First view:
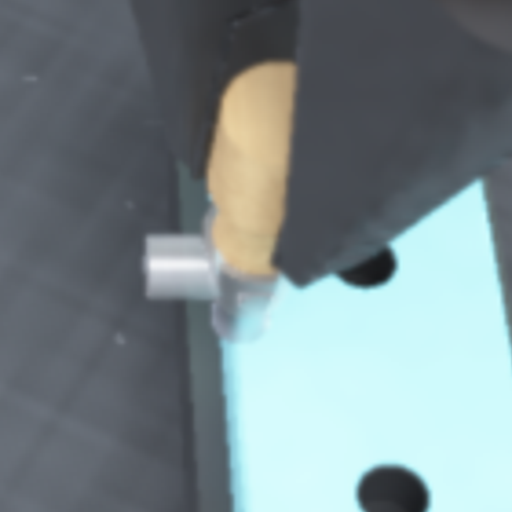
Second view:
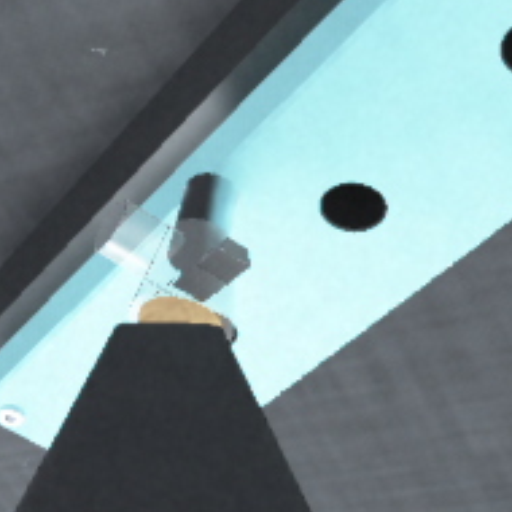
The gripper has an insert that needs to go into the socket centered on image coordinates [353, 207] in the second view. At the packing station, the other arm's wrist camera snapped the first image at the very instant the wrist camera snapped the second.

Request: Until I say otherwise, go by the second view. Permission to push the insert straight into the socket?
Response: Not yet. Tilt the insert's tail end 3° right and 6° to the near side, pivoting on its tip. Shift the insert 19.9 mm right and 1.2 mm to the far side. Then push it straight in.
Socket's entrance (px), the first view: [363, 260]
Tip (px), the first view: [240, 319]
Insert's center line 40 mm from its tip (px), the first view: [274, 156]
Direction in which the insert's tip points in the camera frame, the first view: [-0.03, 0.47, 0.88]
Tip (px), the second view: [212, 190]
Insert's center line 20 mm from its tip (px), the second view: [184, 306]
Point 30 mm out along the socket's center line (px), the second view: [349, 382]
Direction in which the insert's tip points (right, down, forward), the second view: [0.21, -0.64, 0.74]
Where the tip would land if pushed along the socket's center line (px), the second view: [212, 186]
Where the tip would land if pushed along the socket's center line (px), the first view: [239, 323]
